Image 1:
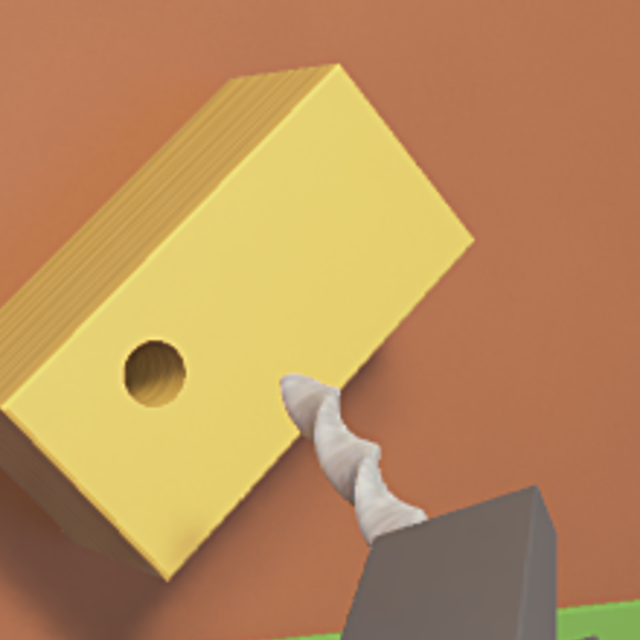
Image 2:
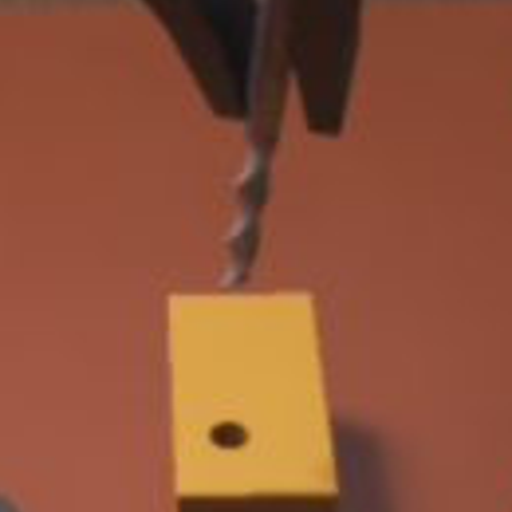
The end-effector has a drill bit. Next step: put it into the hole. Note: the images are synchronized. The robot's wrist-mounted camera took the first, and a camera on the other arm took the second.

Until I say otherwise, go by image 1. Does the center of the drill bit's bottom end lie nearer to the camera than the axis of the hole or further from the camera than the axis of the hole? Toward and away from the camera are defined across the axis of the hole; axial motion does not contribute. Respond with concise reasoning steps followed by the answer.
Image 1: leading end at (304, 388), hole at (154, 373)
Image 2: leading end at (236, 280), hole at (229, 435)
Let g be the gap along the axis, d the offset away from image 1's camera, and s the offset downward in image 1
s ≈ -1.2 mm
In image 1 it looks 13.7 mm out along the axis: 0.41 g + 0.91 d + 0.01 s = 13.7
In image 2 it looks 23.9 mm out along the axis: 0.75 g + 0.42 d - 0.52 s = 23.9
Solving: g = 30.2 mm, d = 1.5 mm
Answer: Further
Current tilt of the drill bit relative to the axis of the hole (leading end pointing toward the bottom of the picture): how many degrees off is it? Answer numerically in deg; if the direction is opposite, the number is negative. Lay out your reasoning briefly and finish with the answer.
Leading end at (304, 388)
20 mm back along its center line: (362, 477)
If it were straight, that would be at (418, 407)
The difference has a component of 78.2 px toward the bottom of the picture
At about 12.09 px/mm, that's 78.2 / 12.09 = 6.5 mm
Its back end leans asin(6.5 / 20) = 19° that way, so its leading end points toward the top of the picture
Answer: -19
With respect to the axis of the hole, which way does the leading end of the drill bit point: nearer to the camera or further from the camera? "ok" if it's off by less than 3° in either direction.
Further
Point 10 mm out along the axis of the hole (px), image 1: (194, 381)
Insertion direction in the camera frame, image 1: [-0.52, -0.08, 0.85]
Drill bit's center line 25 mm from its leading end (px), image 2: (252, 181)
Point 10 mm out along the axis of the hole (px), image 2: (230, 390)
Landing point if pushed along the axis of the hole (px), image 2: (232, 428)
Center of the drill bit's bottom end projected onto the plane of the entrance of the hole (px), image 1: (169, 364)
